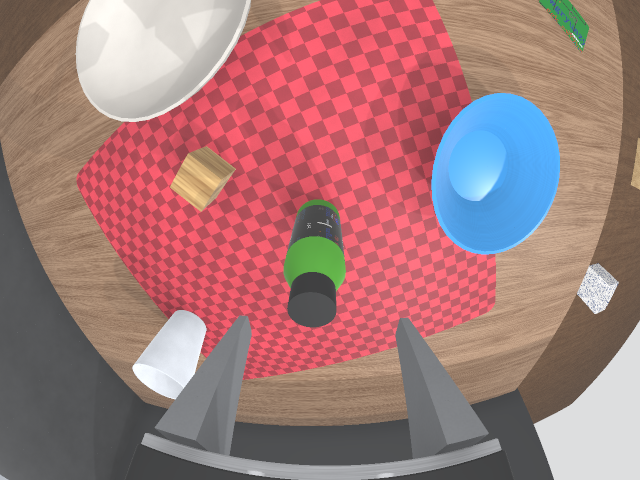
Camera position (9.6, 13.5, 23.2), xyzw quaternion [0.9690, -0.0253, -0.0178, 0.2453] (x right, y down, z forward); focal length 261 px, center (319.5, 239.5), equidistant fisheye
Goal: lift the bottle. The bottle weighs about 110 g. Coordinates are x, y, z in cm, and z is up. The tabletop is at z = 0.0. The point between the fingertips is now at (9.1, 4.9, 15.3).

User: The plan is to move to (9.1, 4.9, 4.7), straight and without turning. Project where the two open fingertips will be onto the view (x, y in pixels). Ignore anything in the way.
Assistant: (282, 224) and (367, 225)

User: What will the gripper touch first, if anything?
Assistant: The bottle
